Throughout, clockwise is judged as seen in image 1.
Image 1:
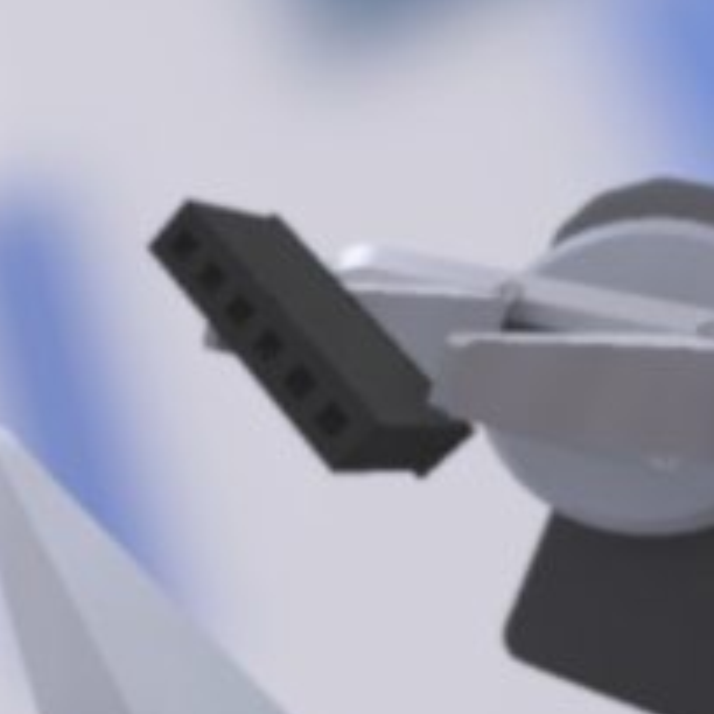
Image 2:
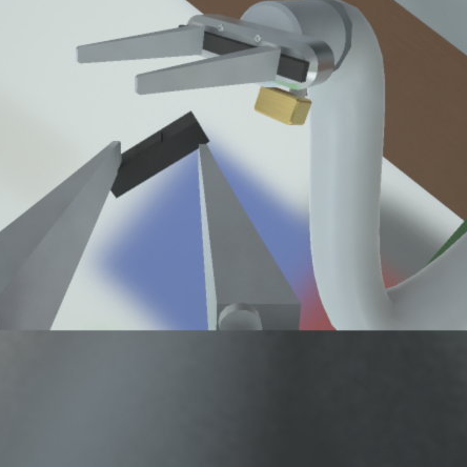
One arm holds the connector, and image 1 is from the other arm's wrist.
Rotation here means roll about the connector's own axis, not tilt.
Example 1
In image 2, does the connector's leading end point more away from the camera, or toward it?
Away
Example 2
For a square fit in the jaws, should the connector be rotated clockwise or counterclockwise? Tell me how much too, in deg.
31.6° counterclockwise
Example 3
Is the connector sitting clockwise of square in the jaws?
Yes
